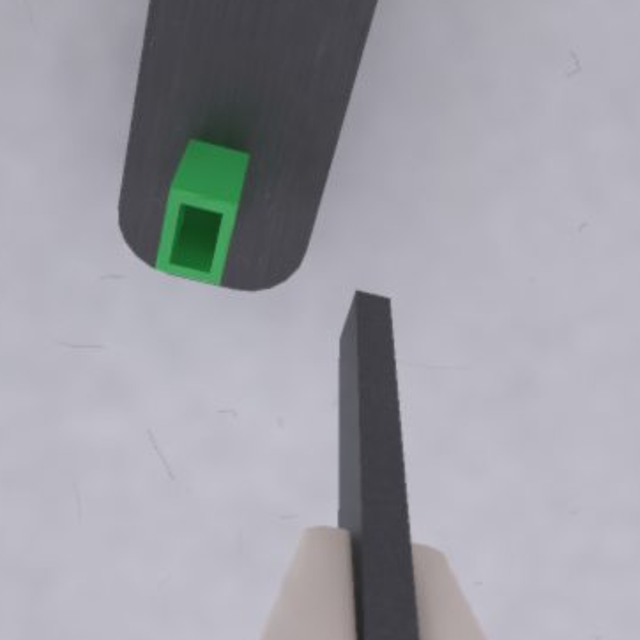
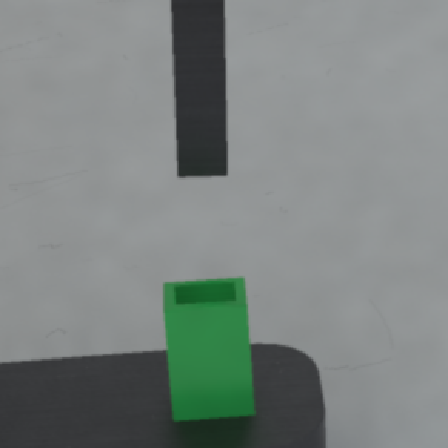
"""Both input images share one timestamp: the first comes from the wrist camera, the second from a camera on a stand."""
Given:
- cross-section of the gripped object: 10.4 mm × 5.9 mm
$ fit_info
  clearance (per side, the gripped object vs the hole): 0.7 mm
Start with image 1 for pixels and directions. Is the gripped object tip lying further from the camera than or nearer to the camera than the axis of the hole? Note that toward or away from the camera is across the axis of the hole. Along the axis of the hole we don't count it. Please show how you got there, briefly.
Image 1: tip at (364, 318), hole at (195, 239)
Image 2: tip at (202, 171), hole at (204, 293)
Let g be the gap along the axis, d the offset away from image 1's camera, and s the offset to the right in image 1
s ≈ 29.9 mm
In image 1 it looks 4.0 mm out along the axis: 0.44 g + 0.87 d - 0.19 s = 4.0
In image 2 it looks 25.1 mm out along the axis: 0.87 g + 0.06 d + 0.49 s = 25.1
Solving: g = 11.6 mm, d = 5.2 mm
Final answer: further
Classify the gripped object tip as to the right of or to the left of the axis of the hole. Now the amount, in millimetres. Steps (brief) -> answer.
Tip at (364, 318), hole at (195, 239)
Gap along the axis ≈ 11.6 mm
Pushed straight in, it lands at (362, 285)
Its miss has a component of 170.6 px to the right
Scale that way ≈ 5.71 px/mm
Offset = 170.6 / 5.71 = 29.9 mm
Final answer: right, 29.9 mm
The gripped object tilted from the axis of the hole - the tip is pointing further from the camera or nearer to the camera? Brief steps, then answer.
If it were straight, the gripped object would be seen about 30° from end-on
It's seen about 33° from end-on
Its back end leans 33 - 30 = 3° further from the camera, so its tip points nearer to the camera
Final answer: nearer
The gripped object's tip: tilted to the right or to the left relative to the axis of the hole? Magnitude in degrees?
0°
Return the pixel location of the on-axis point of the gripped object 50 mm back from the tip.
(372, 539)
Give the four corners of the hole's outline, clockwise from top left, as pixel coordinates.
(180, 202), (223, 213), (210, 273), (168, 263)
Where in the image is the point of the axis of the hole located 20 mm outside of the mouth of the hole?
(178, 294)
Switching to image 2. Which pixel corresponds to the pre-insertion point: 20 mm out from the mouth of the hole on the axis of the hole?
(197, 200)
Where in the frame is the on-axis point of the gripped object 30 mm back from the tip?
(198, 34)
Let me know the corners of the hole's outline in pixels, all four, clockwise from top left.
(173, 286), (234, 281), (236, 300), (174, 304)
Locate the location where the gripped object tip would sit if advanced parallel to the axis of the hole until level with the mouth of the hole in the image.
(206, 221)
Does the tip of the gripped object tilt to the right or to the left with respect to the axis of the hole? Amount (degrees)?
left, 3°
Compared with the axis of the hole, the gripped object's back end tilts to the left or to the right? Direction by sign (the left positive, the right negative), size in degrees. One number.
-3
